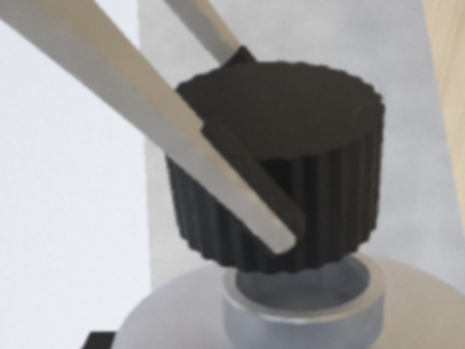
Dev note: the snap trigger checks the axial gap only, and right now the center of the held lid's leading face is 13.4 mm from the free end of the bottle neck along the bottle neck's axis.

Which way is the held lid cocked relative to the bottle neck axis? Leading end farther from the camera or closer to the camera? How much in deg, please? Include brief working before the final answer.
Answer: If it were straight, the held lid would be seen about 66° from end-on
It's seen about 58° from end-on
Its tail end leans 66 - 58 = 8° closer to the camera, so its leading end points farther from the camera
Final answer: 8° farther
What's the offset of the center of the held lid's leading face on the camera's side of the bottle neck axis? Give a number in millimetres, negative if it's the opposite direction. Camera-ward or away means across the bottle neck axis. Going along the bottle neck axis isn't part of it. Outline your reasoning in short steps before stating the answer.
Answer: Leading end at x=277, y=213, bottle neck at x=302, y=276
Gap along the axis ≈ 13.4 mm
Pushed straight on, it lands at x=280, y=275
Its miss has a component of 1.5 px farther from the camera
Scale that way ≈ 2.38 px/mm
Offset = 1.5 / 2.38 = 0.6 mm
Final answer: -0.6
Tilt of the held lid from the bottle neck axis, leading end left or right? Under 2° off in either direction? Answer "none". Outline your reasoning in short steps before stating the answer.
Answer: Leading end at x=277, y=213
20 mm back along its center line: x=272, y=114
If it were straight, that would be at x=273, y=107
The difference has a component of 0.7 px left
At about 5.74 px/mm, that's 0.7 / 5.74 = 0.1 mm
Its tail end leans asin(0.1 / 20) = 0° that way
Final answer: none
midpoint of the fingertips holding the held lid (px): x=295, y=183
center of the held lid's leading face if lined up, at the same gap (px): x=301, y=214
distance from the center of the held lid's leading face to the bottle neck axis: 4.6 mm
